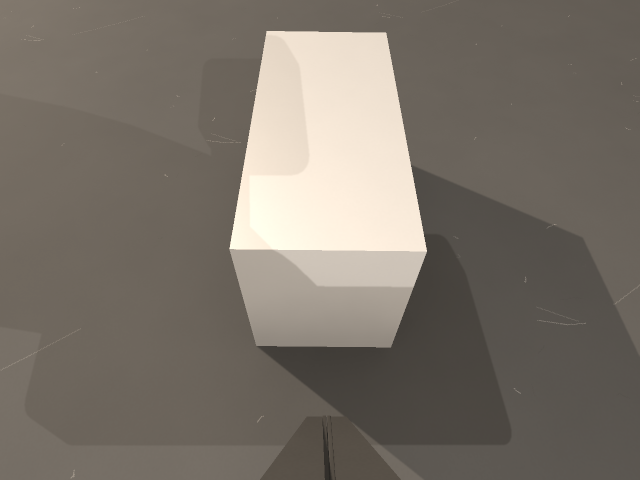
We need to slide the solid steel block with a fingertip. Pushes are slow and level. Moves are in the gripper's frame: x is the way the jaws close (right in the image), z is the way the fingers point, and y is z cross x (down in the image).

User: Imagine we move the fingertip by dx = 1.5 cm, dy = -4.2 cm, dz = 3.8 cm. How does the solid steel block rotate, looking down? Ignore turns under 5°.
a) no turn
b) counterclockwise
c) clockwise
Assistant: b

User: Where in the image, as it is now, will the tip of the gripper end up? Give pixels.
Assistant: [363, 263]

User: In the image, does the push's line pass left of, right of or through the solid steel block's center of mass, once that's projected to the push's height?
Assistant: Right of it
